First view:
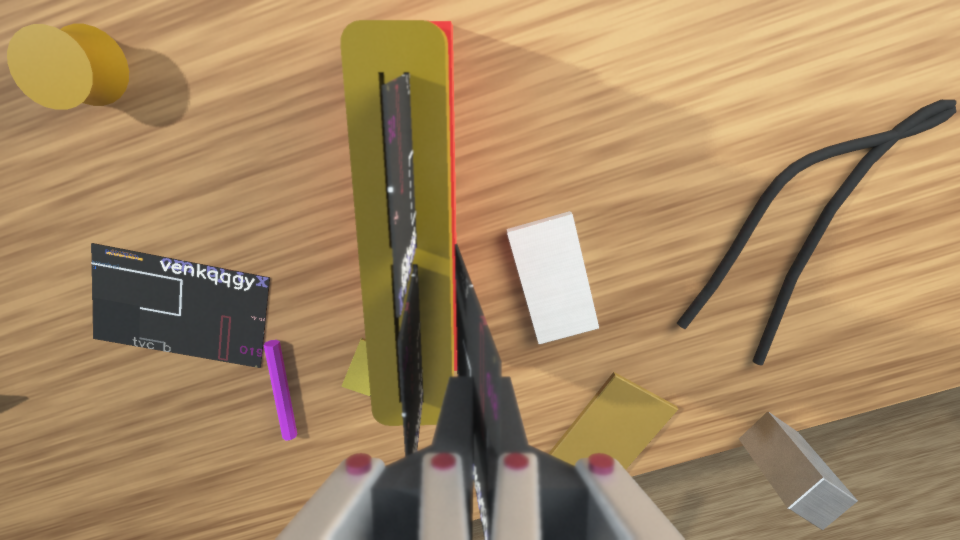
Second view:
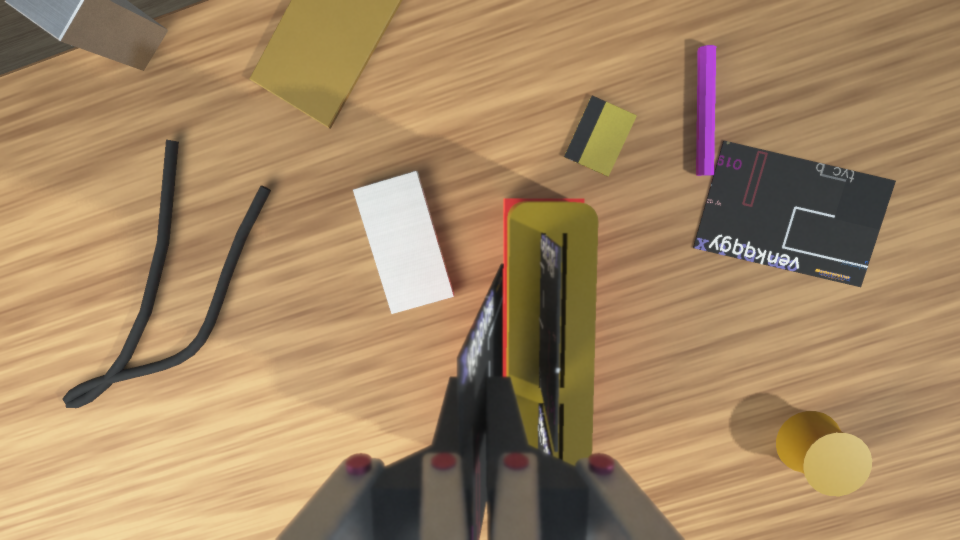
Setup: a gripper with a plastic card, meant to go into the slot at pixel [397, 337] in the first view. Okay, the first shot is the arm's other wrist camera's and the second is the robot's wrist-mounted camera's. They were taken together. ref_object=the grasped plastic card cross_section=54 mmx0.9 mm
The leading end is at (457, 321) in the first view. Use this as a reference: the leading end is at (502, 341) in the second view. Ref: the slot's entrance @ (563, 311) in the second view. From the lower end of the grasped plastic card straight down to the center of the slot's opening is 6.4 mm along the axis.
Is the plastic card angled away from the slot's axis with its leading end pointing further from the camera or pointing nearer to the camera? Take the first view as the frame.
Further
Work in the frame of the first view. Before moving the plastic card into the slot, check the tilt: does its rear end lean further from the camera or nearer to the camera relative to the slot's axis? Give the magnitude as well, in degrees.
6 degrees nearer
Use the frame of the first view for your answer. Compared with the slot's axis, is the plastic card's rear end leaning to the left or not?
No
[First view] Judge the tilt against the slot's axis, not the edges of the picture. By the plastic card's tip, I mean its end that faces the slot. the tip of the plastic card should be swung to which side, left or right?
right
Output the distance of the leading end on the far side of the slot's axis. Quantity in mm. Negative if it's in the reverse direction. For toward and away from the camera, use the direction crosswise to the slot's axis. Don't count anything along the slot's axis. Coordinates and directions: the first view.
-12
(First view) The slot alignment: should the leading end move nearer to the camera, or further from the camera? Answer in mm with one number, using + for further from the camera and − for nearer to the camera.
12
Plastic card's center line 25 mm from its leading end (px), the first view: (465, 353)
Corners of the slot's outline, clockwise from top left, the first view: (390, 266), (395, 266), (403, 401), (399, 401)
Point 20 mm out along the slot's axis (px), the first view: (390, 367)
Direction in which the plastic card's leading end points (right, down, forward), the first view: [-0.13, -0.29, 0.95]
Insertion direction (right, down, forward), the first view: [-0.03, -0.37, 0.93]
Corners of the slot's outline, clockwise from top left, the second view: (562, 234), (567, 234), (564, 386), (559, 386)
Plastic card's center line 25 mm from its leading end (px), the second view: (494, 369)
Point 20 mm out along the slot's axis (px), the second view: (570, 324)
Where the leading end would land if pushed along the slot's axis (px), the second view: (502, 336)
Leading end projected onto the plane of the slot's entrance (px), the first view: (457, 313)
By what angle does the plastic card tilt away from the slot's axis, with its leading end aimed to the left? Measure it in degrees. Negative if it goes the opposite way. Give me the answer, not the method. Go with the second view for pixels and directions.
-6
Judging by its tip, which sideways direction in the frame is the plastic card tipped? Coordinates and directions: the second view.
Right
